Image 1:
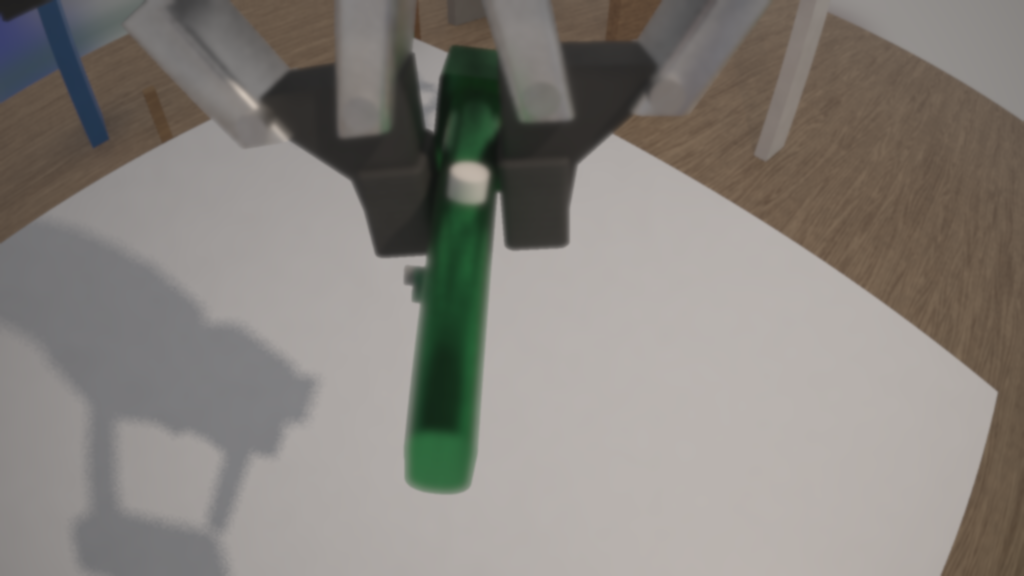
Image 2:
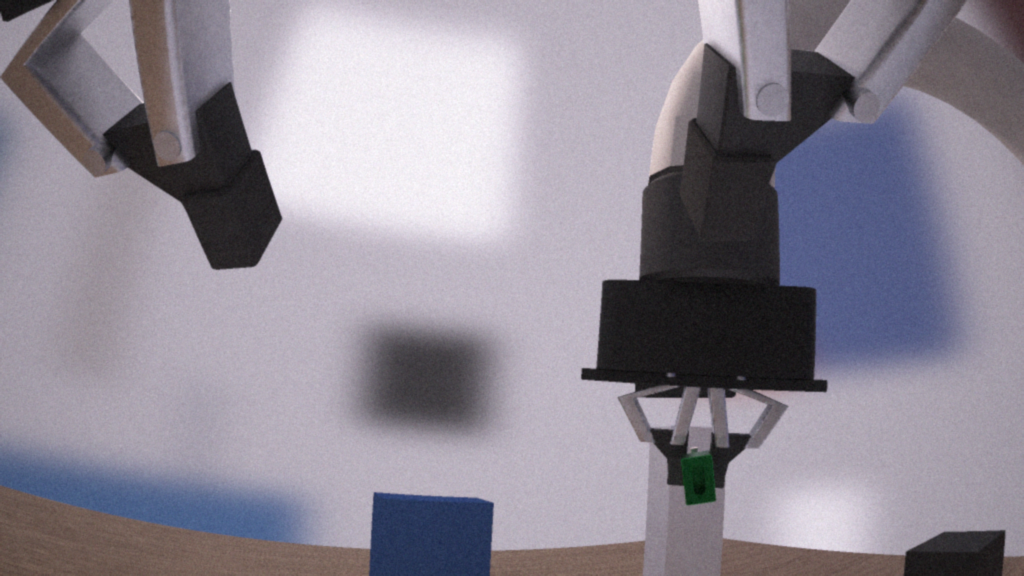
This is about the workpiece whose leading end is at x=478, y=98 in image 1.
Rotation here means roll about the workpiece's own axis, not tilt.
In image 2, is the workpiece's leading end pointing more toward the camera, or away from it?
toward

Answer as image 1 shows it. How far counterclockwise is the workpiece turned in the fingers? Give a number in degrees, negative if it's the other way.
-12.3

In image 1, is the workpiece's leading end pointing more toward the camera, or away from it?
away
